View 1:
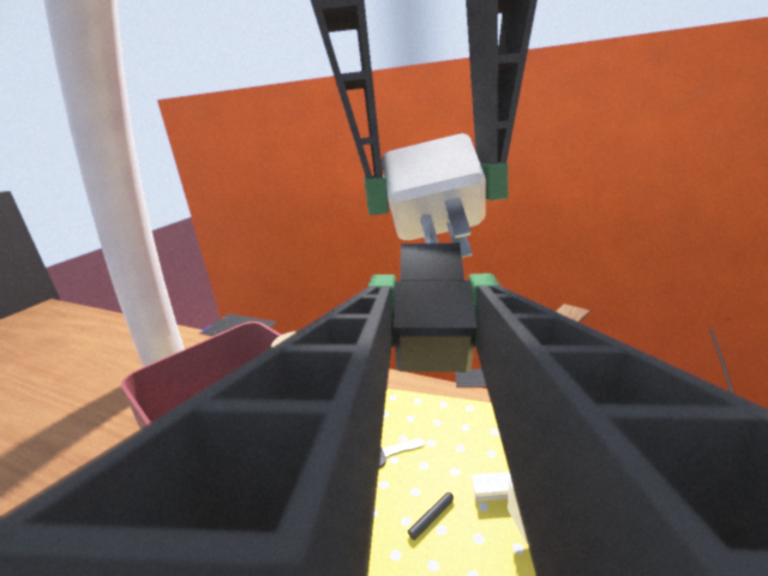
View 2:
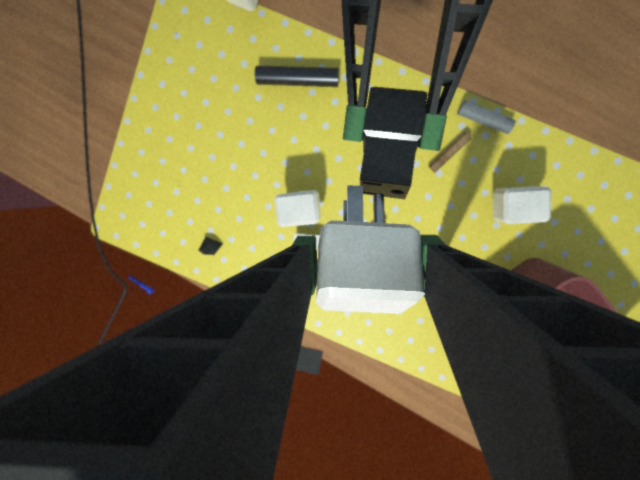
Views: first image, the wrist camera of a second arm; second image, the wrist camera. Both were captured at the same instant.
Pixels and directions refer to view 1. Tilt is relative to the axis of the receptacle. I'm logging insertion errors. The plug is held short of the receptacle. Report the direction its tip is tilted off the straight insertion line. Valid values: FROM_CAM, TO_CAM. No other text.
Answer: FROM_CAM
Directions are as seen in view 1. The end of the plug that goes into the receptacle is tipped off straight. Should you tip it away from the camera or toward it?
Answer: toward
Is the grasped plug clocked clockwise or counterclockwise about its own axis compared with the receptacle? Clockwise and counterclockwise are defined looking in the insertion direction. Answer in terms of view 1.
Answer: clockwise
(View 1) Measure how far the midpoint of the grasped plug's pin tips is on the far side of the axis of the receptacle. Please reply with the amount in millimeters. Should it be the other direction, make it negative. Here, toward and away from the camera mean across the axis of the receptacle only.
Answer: -2.0
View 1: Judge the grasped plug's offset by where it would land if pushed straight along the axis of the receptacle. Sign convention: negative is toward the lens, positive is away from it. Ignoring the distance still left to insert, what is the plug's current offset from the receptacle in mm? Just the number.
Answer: -2.0
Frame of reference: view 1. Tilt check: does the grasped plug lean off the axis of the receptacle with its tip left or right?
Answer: right
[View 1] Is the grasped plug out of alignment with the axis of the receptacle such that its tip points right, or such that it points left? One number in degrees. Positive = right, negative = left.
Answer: 8
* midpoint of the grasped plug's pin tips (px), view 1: (450, 249)
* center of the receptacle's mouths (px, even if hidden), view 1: (429, 261)
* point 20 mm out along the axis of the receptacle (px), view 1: (428, 229)
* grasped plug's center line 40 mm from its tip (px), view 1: (430, 177)
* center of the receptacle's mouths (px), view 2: (383, 190)
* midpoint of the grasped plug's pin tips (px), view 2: (364, 194)
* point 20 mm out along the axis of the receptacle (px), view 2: (377, 235)
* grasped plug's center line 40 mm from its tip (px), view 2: (366, 286)
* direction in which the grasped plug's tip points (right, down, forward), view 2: [0.03, -0.93, 0.37]
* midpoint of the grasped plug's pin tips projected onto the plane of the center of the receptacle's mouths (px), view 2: (365, 186)
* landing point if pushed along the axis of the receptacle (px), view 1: (450, 256)
